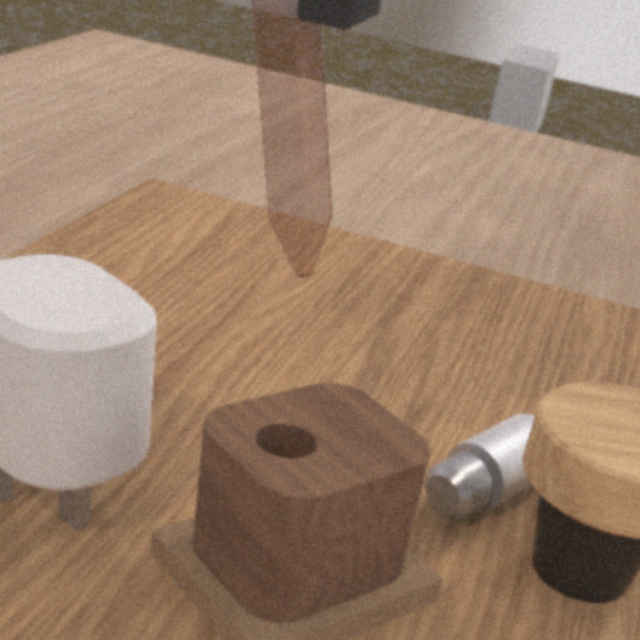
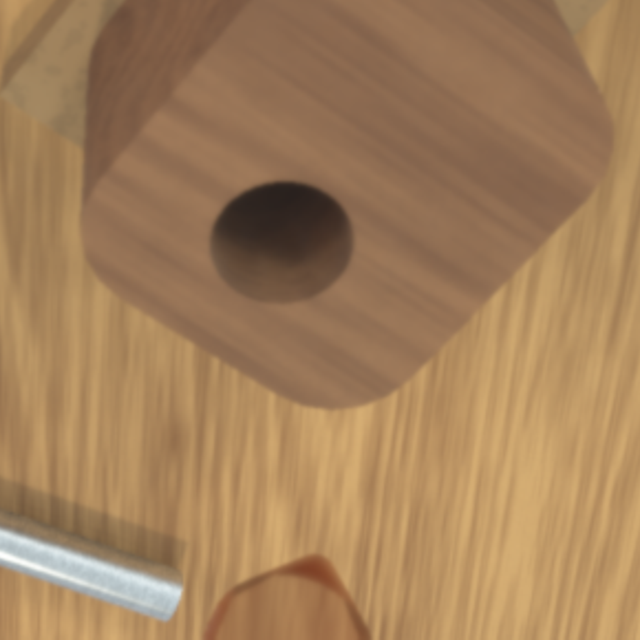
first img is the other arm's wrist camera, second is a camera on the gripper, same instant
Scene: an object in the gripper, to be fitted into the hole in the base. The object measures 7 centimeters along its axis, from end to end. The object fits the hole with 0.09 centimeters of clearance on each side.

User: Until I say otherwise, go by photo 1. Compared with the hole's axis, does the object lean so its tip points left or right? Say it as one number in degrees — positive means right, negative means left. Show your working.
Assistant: Tip at (304, 275)
30 mm back along its center line: (293, 107)
If it were straight, that would be at (327, 115)
The difference has a component of 35.9 px left
At about 5.67 px/mm, that's 35.9 / 5.67 = 6.3 mm
Its tail end leans asin(6.3 / 30) = 12° that way, so its tip points right
Answer: 12
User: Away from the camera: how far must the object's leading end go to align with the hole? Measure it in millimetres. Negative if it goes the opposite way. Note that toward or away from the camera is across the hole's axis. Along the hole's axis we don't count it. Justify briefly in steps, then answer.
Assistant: Photo 1: tip at (304, 275), hole at (286, 440)
Photo 2: tip at (316, 572), hole at (281, 243)
Let g be the gap along the axis, d the offset away from photo 1's camera, and s the offset to the right in photo 1
s ≈ -1.3 mm
In photo 1 it looks 31.5 mm out along the axis: 0.85 g + 0.53 d = 31.5
In photo 2 it looks 24.9 mm out along the axis: 0.53 g - 0.84 d - 0.08 s = 24.9
Solving: g = 39.8 mm, d = -4.4 mm
Answer: 4.4
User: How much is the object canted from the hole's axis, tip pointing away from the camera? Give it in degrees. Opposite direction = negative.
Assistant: -14
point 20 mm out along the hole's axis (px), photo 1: (298, 358)
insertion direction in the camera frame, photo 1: [-0.15, 0.82, 0.55]
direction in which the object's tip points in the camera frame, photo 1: [0.05, 0.94, 0.33]
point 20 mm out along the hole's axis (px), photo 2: (299, 368)
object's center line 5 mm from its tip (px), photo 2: (304, 606)
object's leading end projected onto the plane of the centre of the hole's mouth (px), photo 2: (277, 283)
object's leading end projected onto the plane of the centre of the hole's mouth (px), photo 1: (278, 450)
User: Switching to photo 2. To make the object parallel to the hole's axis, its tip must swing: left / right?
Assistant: left
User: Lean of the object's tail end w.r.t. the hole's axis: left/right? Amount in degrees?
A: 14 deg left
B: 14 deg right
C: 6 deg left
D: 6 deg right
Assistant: A
